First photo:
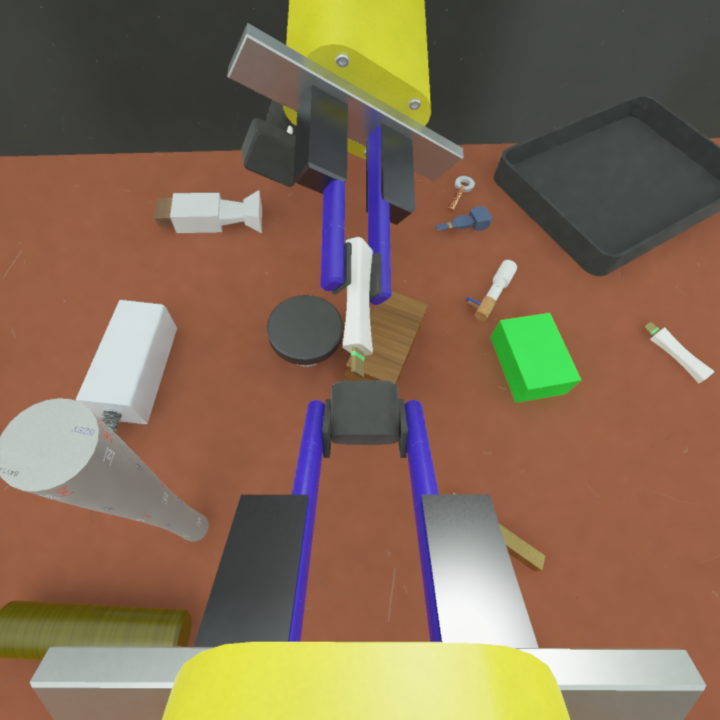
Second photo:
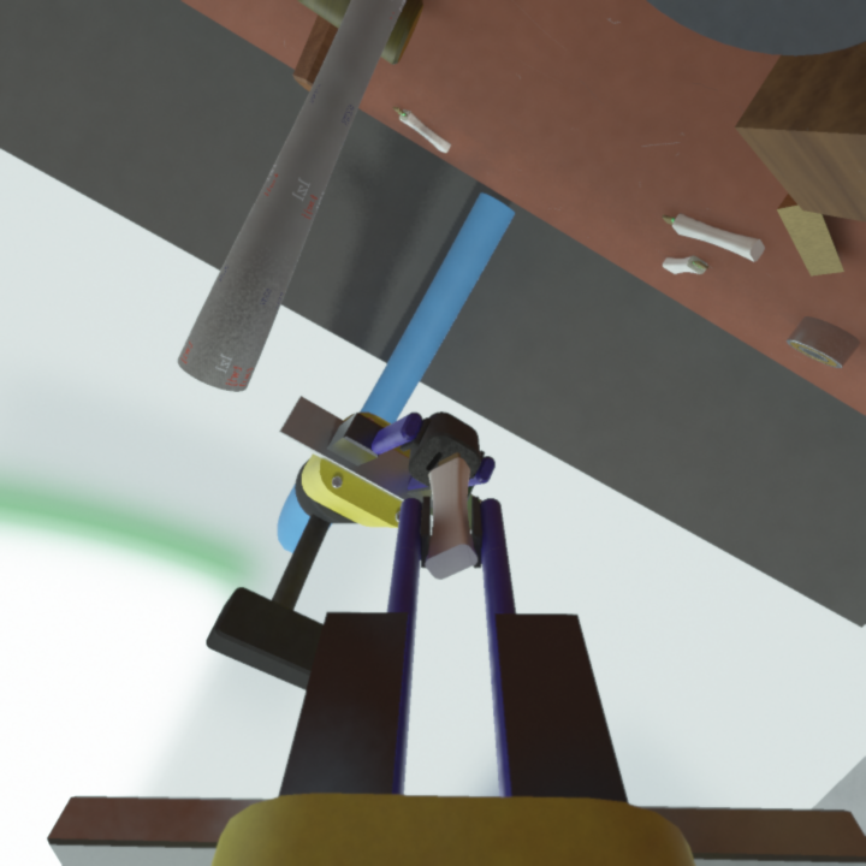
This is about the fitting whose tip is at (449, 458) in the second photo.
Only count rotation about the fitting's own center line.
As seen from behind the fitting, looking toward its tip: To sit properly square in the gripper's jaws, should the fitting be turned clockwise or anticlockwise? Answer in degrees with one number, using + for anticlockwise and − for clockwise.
-30
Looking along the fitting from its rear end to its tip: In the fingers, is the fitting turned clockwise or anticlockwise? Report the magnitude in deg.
anticlockwise, 30°
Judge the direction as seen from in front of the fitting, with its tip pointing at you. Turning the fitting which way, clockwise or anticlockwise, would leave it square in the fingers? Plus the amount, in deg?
anticlockwise, 30°
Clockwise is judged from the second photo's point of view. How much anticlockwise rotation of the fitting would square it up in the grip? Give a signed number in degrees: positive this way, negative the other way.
-30
